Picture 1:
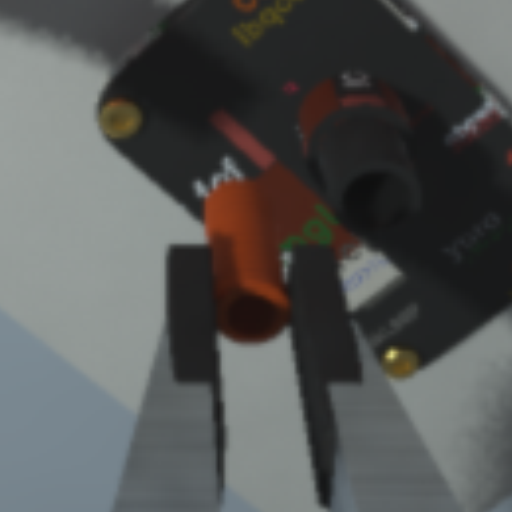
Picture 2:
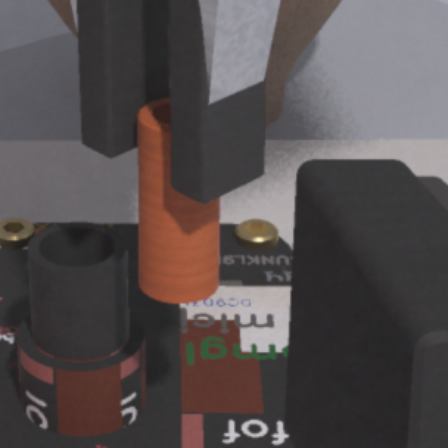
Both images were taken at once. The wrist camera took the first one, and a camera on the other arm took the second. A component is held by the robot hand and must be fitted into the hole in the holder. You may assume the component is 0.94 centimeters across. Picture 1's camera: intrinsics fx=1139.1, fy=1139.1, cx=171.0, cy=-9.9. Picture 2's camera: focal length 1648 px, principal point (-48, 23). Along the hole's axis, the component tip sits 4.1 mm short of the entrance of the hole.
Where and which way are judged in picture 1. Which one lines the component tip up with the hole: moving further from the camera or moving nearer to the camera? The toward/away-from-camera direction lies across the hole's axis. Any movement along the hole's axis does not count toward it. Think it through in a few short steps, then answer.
Picture 1: tip at (238, 207), hole at (376, 200)
Picture 2: tip at (178, 282), hole at (77, 246)
Let g be the gap along the axis, d the offset away from picture 1's camera, and s the offset to the right in picture 1
s ≈ -18.7 mm
In picture 1 it looks -4.4 mm out along the axis: 0.56 g + 0.82 d + 0.08 s = -4.4
In picture 2 it looks -4.6 mm out along the axis: 0.86 g + 0.42 d + 0.29 s = -4.6
Solving: g = 4.0 mm, d = -6.3 mm
Answer: further
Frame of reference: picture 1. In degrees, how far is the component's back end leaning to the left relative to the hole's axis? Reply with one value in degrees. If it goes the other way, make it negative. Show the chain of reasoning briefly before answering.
Tip at (238, 207)
20 mm back along its center line: (250, 304)
If it were straight, that would be at (249, 300)
The difference has a component of 0.1 px to the left
At about 8.37 px/mm, that's 0.1 / 8.37 = 0.0 mm
Its back end leans asin(0.0 / 20) = 0° that way
Answer: 0
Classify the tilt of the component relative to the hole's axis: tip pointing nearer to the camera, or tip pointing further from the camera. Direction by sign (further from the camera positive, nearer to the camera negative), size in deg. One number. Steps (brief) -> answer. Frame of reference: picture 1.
If it were straight, the component would be seen about 33° from end-on
It's seen about 35° from end-on
Its back end leans 35 - 33 = 2° further from the camera, so its tip points nearer to the camera
Answer: -2
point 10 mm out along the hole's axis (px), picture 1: (390, 242)
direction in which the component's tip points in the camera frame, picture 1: [-0.02, -0.40, 0.92]
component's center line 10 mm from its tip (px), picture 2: (179, 207)
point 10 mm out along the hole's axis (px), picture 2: (74, 177)
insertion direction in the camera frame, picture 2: [0.06, 0.92, 0.39]
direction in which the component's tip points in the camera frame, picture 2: [0.04, 0.93, 0.37]
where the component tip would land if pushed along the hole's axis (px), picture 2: (178, 312)
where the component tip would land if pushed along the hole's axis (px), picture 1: (236, 191)
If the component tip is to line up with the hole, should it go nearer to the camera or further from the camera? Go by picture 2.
further
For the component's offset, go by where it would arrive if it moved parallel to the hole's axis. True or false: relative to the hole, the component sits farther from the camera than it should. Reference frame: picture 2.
False
